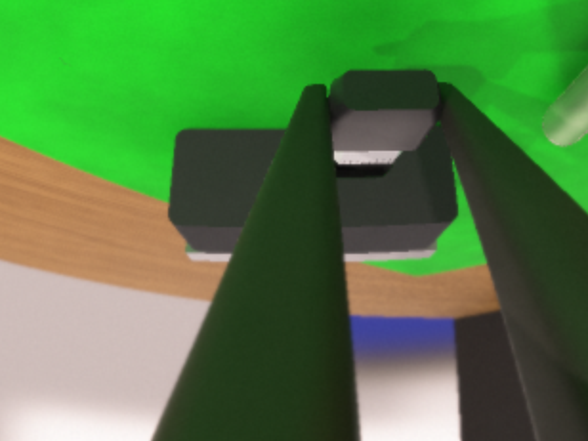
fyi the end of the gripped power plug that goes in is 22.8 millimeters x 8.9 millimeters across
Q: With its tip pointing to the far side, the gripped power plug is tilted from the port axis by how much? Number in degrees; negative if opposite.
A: +4.1
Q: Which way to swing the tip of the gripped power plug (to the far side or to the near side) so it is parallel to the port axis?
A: near side
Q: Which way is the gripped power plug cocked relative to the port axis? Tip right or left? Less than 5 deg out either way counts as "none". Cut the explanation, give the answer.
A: none
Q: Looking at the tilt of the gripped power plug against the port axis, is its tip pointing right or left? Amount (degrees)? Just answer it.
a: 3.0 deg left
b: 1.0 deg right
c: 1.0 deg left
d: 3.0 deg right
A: a
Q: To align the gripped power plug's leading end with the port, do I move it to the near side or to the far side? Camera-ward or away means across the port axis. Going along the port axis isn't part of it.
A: far side
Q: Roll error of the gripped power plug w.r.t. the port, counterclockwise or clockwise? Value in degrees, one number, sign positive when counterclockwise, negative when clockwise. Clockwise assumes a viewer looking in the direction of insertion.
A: 0.0
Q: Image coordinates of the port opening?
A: [358, 164]
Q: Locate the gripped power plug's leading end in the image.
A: [364, 149]
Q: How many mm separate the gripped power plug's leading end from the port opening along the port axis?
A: 26 mm
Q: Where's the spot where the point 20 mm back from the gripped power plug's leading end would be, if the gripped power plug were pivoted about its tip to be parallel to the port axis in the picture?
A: [372, 121]
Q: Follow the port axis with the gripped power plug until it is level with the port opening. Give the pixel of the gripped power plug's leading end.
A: [357, 179]
